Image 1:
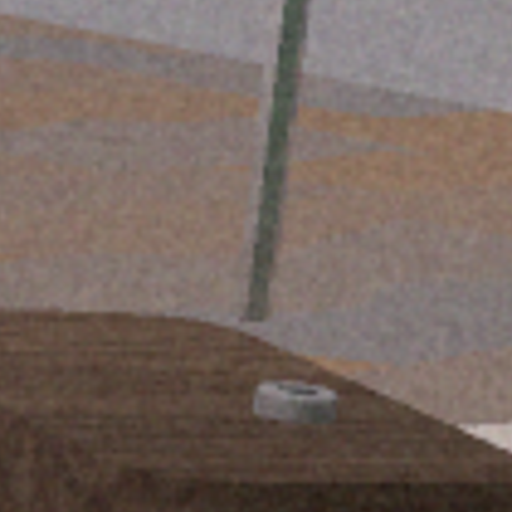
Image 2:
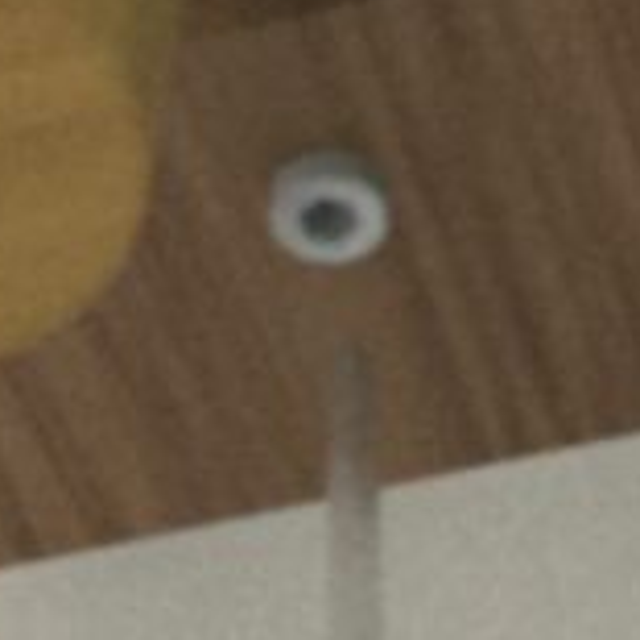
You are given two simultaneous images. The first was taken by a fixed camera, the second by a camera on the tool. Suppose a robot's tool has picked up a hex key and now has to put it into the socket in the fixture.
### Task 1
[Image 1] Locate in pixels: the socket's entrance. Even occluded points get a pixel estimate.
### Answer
x=297, y=389

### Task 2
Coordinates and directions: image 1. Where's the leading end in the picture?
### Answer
x=252, y=318

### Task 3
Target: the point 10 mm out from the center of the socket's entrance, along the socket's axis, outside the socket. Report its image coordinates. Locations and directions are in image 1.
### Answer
x=307, y=302

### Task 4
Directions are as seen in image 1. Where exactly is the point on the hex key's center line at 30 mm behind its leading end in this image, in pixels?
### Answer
x=285, y=51

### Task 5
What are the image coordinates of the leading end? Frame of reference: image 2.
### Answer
x=352, y=360

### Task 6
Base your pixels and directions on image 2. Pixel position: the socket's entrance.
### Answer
x=328, y=222

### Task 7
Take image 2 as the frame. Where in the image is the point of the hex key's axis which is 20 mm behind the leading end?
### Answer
x=355, y=599

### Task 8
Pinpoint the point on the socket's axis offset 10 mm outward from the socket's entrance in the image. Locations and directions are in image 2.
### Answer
x=328, y=322

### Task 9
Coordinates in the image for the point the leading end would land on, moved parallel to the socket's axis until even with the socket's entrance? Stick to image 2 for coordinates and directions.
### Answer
x=351, y=281

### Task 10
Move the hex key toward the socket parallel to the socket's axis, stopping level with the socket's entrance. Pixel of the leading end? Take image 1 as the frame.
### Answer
x=244, y=388

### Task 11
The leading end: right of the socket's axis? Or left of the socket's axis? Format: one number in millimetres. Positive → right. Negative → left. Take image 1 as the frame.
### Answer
-5.9

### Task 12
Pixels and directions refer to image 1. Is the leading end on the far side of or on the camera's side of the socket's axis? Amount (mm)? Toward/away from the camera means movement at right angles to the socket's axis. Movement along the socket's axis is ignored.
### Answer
Camera's side, 2.9 mm
